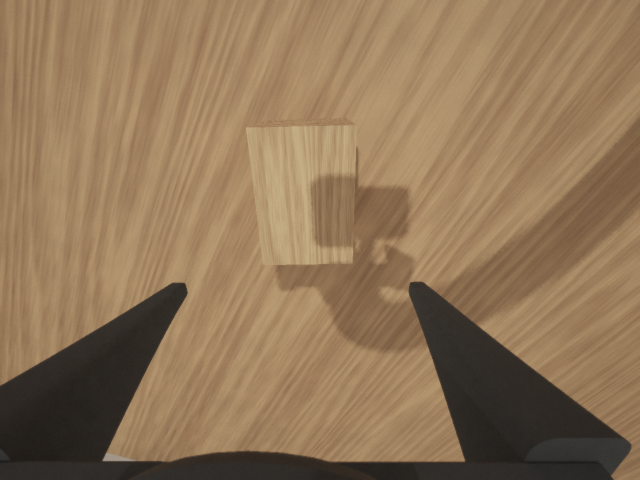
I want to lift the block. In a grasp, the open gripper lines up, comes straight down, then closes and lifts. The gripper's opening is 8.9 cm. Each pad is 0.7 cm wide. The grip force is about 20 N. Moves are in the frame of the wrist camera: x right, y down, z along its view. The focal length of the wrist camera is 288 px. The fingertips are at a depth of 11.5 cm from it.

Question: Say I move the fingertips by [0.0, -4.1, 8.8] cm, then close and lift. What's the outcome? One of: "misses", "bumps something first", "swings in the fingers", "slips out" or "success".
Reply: success
